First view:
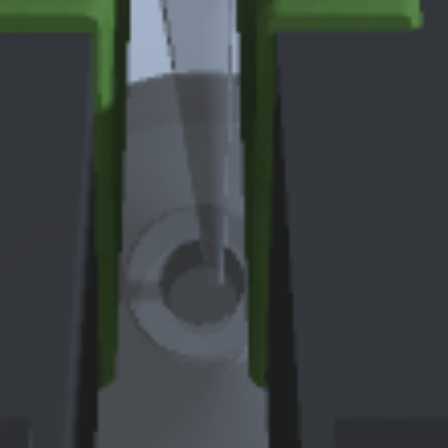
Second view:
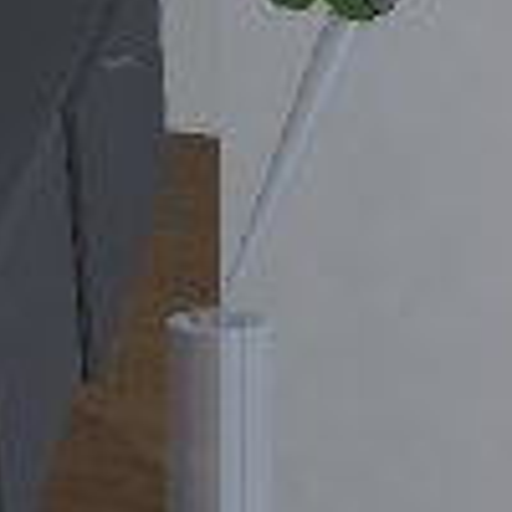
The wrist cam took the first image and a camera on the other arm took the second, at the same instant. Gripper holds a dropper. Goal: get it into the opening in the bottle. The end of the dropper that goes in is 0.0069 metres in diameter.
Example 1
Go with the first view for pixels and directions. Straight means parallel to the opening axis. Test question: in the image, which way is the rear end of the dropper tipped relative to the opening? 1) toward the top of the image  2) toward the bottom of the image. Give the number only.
1
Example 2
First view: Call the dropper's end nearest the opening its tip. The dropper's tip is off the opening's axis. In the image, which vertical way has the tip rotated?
Down
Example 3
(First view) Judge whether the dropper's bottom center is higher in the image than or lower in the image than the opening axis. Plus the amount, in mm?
0.1 mm higher
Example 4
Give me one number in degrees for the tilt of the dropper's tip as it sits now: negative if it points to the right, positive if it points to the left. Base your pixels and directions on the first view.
-2°
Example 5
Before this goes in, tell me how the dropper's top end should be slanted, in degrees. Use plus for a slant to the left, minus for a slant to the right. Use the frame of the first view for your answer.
-2°
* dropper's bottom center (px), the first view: [215, 280]
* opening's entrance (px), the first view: [201, 282]
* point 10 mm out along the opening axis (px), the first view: [201, 277]
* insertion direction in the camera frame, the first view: [0.08, 0.23, 0.97]
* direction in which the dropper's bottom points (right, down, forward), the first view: [0.10, 0.69, 0.72]
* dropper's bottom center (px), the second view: [222, 310]
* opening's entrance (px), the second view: [216, 320]
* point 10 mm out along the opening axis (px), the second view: [216, 249]
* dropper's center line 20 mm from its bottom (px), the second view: [279, 178]
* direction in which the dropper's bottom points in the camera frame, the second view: [-0.36, 0.89, -0.28]
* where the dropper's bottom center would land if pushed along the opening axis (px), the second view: [222, 321]
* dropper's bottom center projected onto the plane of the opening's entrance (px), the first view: [215, 281]
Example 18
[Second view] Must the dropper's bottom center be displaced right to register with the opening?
no
